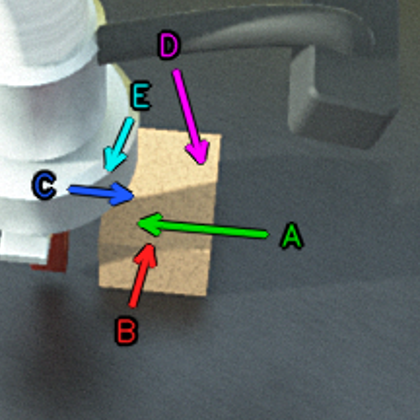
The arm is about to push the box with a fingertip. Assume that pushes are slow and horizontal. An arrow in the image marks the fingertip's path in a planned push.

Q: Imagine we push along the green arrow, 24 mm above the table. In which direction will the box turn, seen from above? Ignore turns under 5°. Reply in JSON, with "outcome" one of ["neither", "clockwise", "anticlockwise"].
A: {"outcome": "clockwise"}
